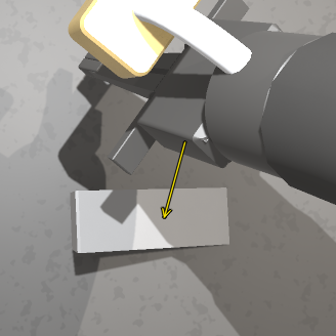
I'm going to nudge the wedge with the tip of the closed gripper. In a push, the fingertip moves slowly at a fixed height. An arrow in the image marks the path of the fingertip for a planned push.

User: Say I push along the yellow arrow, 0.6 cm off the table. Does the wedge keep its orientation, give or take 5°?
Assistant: No.
